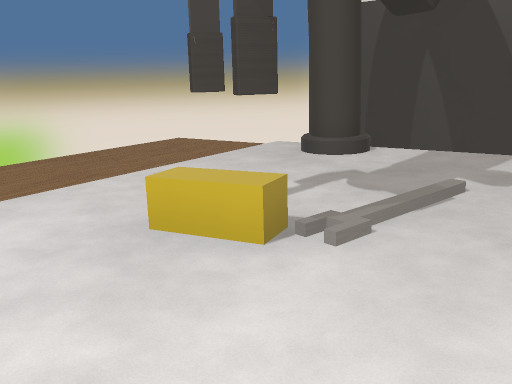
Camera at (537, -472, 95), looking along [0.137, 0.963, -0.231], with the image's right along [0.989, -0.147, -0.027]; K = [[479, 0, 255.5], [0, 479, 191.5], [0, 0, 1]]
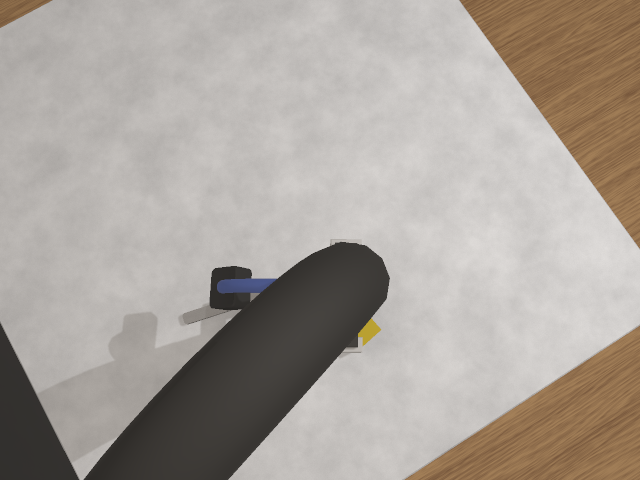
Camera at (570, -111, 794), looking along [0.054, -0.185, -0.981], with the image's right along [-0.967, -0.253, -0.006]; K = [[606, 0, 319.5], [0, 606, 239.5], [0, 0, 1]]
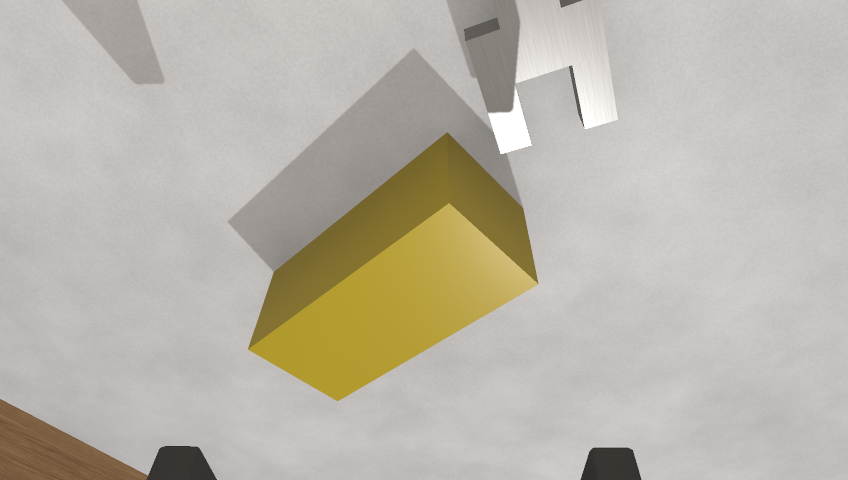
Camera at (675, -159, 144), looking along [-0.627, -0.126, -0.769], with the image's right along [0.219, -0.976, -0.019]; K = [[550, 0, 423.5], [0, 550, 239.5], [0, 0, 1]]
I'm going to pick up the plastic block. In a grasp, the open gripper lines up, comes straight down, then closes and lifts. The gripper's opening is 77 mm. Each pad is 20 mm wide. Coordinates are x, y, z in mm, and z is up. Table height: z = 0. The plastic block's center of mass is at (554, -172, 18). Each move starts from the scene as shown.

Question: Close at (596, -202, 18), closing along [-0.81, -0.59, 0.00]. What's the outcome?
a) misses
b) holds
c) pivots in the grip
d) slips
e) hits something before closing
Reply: d

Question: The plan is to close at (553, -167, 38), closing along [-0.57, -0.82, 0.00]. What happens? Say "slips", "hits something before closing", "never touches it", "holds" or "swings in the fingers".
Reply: never touches it

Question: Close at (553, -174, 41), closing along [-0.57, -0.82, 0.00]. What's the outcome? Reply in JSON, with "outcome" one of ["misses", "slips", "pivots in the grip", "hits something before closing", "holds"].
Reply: {"outcome": "misses"}

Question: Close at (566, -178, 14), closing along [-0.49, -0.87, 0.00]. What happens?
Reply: It's held firmly, and lifts cleanly.

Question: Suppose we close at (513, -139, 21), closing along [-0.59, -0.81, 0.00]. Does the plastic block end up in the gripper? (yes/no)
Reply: no

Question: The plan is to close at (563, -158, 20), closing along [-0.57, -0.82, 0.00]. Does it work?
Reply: Yes.

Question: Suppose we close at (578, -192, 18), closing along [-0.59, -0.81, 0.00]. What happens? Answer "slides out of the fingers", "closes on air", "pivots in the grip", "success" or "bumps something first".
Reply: success

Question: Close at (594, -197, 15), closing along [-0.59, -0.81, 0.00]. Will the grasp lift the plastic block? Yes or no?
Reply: Yes

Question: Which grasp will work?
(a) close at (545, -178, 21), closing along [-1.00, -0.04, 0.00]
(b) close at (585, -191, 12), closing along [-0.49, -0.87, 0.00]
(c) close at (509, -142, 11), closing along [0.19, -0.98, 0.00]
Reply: (b)

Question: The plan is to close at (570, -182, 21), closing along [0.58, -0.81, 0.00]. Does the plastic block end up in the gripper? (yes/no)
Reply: no

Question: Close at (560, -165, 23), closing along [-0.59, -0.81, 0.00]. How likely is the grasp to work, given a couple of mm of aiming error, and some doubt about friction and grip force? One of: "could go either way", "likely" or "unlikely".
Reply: likely
